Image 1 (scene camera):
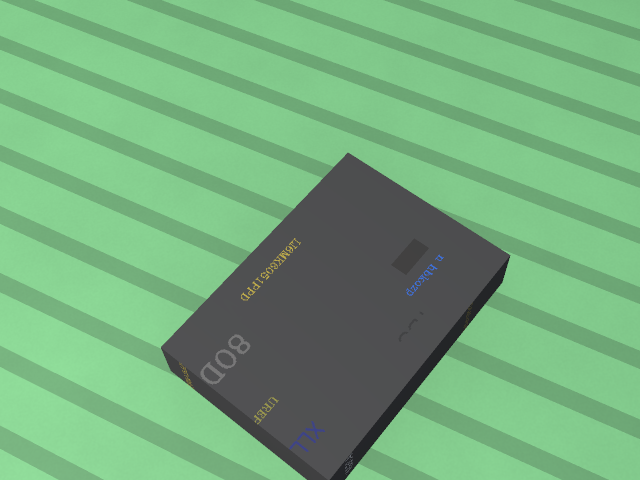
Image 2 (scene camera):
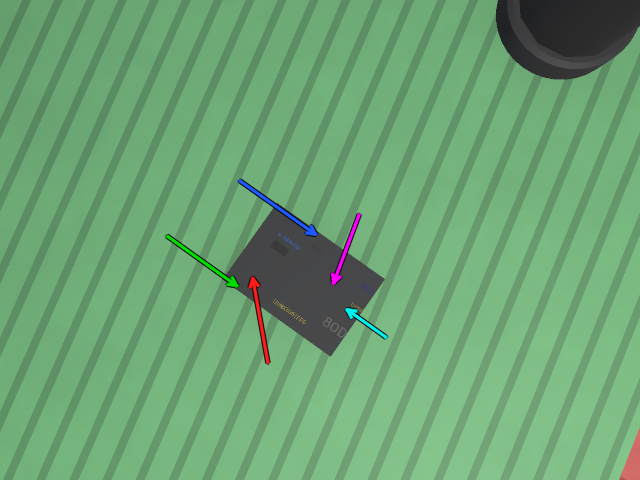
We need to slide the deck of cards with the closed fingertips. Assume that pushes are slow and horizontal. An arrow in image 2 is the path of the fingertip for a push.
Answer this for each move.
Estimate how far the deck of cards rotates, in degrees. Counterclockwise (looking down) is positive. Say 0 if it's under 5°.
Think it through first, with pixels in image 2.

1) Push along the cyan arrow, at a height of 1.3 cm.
Center of mass: (304, 278)
Path: (385, 337) to (347, 309)
The line of the push goes through the center of mass.
That leaves almost no lever to turn it.
Answer: 0
